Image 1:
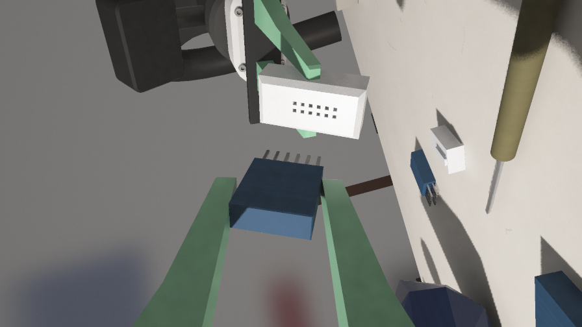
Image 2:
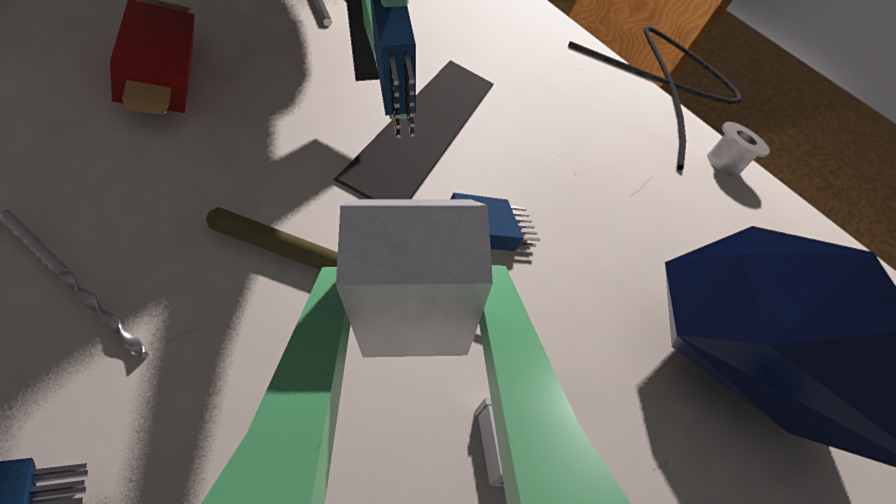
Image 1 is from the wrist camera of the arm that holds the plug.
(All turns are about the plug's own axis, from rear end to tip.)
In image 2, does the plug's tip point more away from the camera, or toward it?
Toward
